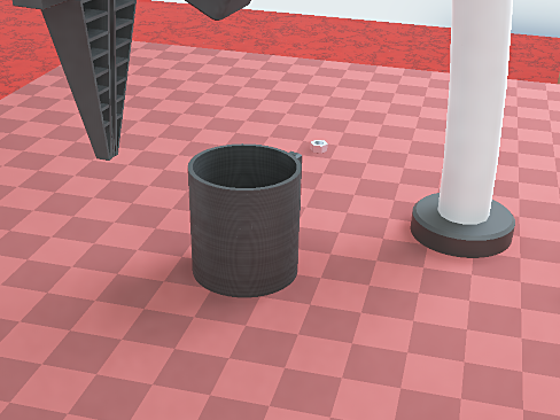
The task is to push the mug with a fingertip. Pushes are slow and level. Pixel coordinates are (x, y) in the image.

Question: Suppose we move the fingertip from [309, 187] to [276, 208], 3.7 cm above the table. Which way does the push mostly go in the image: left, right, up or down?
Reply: left

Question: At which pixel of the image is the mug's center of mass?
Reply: [249, 224]

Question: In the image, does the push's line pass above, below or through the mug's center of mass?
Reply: Through it

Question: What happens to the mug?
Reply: It slides along with almost no turn.
